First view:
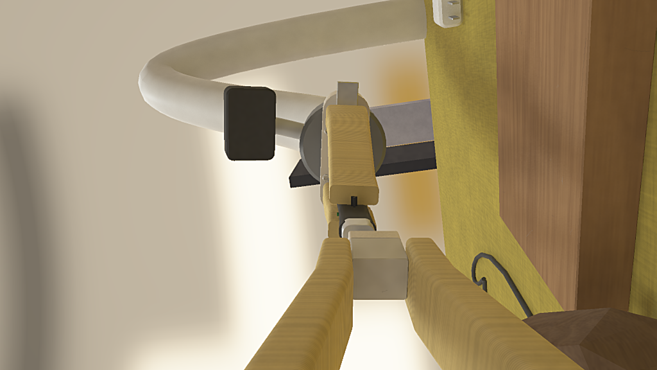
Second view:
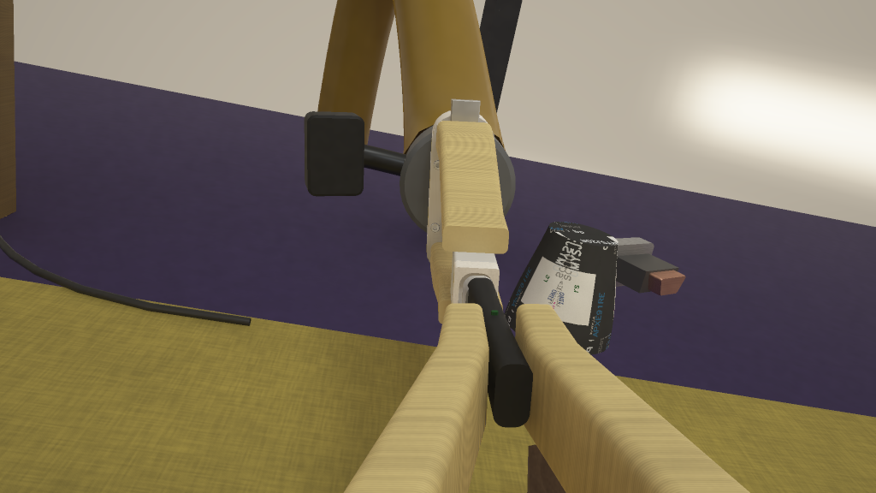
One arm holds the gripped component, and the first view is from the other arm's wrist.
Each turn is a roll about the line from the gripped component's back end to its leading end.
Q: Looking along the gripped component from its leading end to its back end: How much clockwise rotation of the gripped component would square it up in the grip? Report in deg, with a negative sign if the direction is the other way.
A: +2

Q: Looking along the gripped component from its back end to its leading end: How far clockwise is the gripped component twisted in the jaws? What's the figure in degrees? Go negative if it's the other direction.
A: +2
